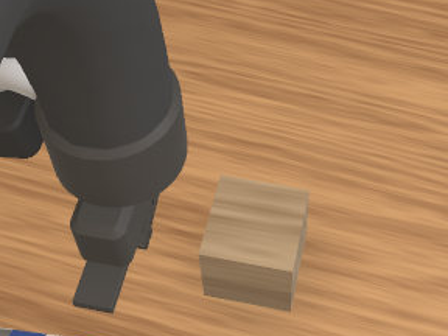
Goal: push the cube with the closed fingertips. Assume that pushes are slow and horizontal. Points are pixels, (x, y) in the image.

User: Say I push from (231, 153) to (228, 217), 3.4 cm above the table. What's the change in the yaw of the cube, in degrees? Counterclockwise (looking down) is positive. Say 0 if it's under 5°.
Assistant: 26
